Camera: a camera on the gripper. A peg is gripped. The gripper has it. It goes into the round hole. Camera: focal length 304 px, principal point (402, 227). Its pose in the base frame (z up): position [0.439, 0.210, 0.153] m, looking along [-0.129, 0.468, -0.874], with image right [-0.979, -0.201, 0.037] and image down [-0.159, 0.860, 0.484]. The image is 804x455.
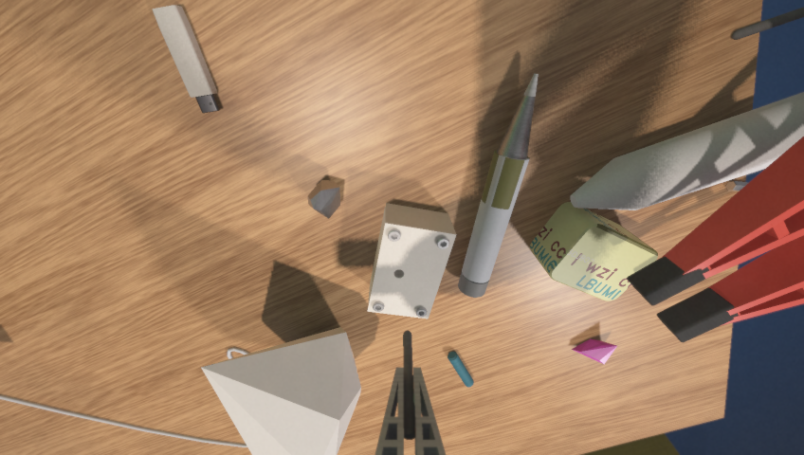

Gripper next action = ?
Swing the peg's tail end 2° to the right, pivoting on its leading end. Shift the peg 2.6 mm to the left and 12.7 mm nearer to the camera. Then slide it straight in.

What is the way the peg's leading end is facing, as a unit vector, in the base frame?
[-0.03, -0.02, -1.00]

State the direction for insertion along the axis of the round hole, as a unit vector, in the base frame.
[0.00, 0.00, -1.00]

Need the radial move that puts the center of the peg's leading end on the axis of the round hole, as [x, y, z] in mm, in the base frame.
[5.7, -11.7, 0.0]

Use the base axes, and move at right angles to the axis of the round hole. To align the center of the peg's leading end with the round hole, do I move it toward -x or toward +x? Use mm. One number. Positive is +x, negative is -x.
5.7

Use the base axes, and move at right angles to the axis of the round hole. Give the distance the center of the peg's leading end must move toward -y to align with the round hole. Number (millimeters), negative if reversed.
11.7
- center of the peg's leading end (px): (407, 331)
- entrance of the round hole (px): (398, 273)
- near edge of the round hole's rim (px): (398, 269)
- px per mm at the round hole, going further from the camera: 1.5
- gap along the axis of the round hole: 27.8 mm
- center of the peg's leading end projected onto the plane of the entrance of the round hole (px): (404, 292)
